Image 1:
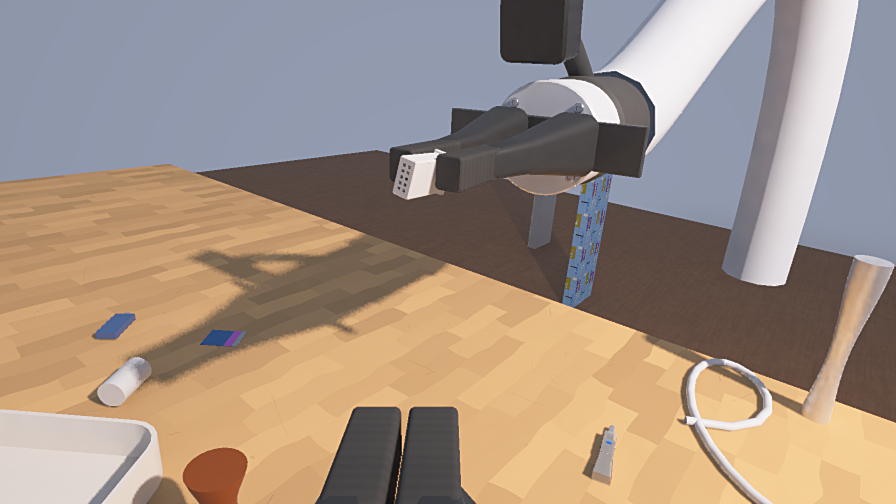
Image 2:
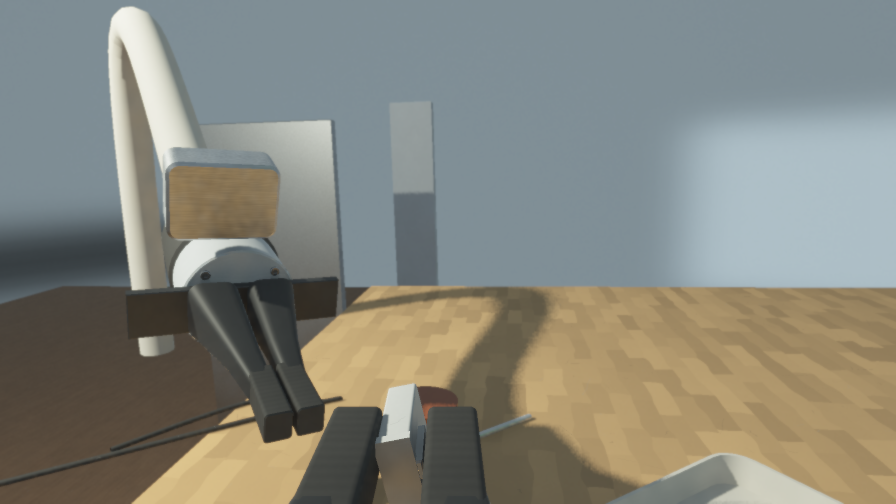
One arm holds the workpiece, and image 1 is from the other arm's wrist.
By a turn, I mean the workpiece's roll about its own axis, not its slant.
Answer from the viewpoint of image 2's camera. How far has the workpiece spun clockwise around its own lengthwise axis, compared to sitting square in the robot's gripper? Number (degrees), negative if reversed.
-12
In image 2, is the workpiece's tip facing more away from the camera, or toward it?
away
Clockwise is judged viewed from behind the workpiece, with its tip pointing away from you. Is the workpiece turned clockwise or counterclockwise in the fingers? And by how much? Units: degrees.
counterclockwise, 12°
